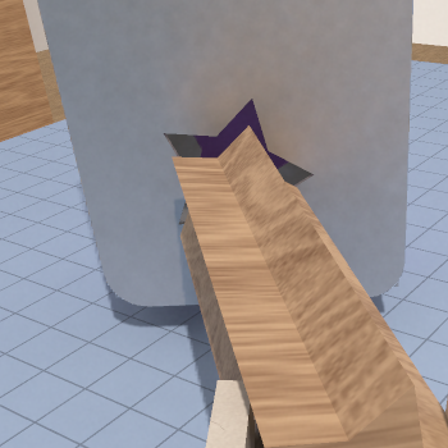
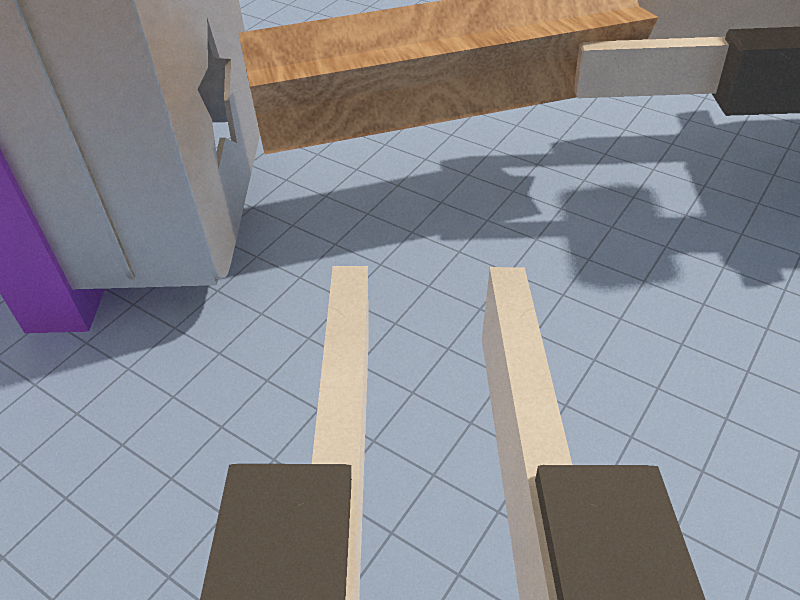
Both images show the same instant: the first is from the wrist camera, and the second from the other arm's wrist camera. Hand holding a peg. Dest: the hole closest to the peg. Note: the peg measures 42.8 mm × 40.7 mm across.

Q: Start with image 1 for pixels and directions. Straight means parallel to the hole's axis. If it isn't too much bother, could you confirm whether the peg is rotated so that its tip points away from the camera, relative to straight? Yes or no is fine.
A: Yes
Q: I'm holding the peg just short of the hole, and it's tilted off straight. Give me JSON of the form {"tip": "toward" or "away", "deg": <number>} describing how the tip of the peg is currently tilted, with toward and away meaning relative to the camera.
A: {"tip": "away", "deg": 5}
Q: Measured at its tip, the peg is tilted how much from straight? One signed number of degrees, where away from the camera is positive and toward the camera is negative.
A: +5°
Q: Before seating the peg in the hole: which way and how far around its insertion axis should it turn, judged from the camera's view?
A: counterclockwise 3°
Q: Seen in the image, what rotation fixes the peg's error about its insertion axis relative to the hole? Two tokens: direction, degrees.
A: anticlockwise 3
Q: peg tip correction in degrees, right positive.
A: 14
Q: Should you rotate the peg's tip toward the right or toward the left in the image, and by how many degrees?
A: Toward the right, 14°
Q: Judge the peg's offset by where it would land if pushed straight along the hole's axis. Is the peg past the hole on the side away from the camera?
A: Yes
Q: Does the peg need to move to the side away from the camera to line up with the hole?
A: No
